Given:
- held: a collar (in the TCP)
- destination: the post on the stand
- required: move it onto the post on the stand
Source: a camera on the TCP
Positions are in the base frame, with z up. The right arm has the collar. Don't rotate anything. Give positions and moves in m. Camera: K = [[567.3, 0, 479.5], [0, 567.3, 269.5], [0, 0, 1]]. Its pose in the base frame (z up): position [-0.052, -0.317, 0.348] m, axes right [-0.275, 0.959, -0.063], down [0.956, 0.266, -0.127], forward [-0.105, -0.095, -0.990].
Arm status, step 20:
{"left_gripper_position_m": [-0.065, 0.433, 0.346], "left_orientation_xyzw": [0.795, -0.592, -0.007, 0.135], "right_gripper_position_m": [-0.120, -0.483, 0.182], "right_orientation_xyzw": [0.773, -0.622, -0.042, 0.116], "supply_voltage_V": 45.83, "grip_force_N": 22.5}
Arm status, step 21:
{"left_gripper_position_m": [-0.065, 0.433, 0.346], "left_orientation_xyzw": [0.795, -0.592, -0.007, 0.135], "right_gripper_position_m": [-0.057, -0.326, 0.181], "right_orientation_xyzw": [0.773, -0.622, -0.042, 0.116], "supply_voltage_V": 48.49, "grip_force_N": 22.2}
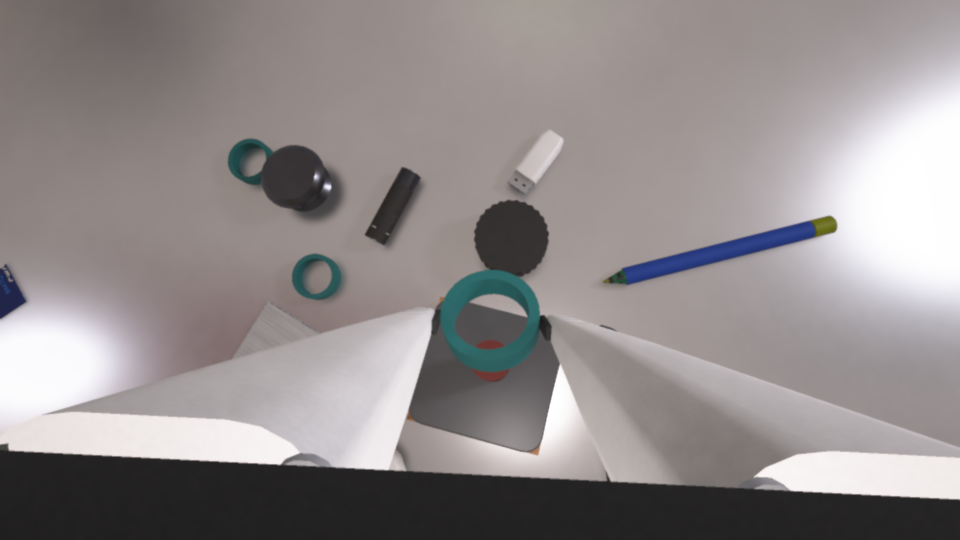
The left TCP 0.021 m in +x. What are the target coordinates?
[-0.044, 0.433, 0.346]

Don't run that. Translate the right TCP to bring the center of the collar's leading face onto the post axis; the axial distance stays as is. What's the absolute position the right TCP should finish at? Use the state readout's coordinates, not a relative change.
[-0.051, -0.327, 0.181]

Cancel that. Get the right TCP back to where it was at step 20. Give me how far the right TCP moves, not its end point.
[-0.063, -0.157, 0.001]
